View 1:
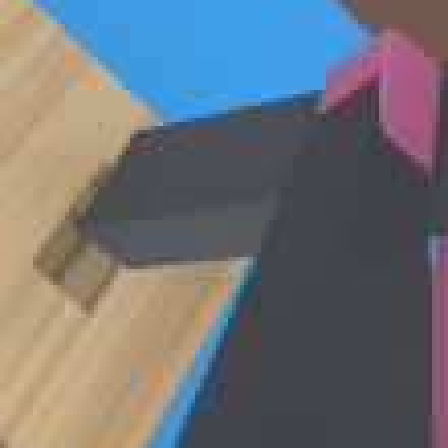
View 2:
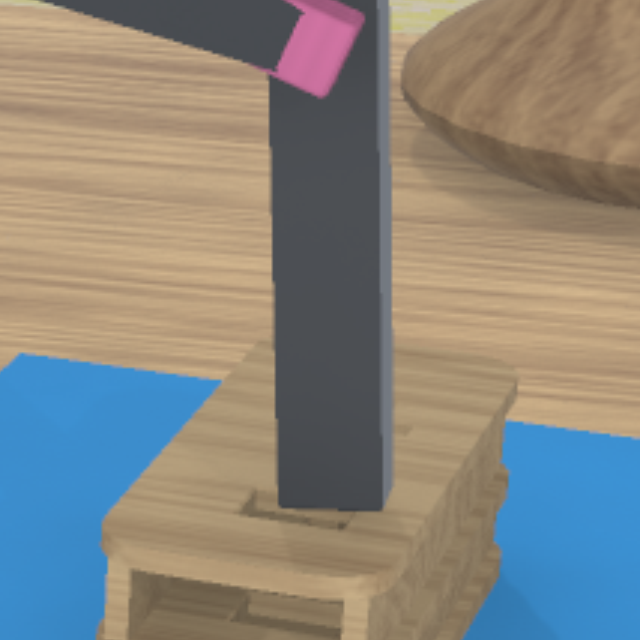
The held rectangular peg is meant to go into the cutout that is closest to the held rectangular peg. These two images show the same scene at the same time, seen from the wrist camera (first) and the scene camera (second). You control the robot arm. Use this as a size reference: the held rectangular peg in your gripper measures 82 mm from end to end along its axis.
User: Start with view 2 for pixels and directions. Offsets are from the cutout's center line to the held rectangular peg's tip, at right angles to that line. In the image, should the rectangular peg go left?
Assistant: Yes
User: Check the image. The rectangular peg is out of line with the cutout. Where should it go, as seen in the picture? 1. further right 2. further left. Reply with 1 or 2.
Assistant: 2
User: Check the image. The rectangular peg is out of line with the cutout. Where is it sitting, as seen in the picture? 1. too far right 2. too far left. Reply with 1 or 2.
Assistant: 1
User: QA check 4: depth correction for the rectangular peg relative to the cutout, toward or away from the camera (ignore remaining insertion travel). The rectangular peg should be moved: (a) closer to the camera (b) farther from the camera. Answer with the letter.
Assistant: b
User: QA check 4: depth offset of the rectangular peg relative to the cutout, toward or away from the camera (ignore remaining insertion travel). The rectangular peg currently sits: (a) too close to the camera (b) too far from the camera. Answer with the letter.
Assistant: a
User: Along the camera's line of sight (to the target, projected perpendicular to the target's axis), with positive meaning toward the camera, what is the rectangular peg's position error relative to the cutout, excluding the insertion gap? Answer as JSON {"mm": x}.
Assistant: {"mm": 1.0}
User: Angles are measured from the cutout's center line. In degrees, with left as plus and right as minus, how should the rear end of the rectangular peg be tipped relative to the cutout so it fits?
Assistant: -5°
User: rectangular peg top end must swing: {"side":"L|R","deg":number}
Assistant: {"side":"R","deg":5}
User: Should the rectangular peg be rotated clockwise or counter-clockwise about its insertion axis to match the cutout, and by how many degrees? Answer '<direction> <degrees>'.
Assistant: clockwise 5
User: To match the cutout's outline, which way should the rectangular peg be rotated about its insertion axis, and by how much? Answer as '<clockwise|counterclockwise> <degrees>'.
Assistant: clockwise 5
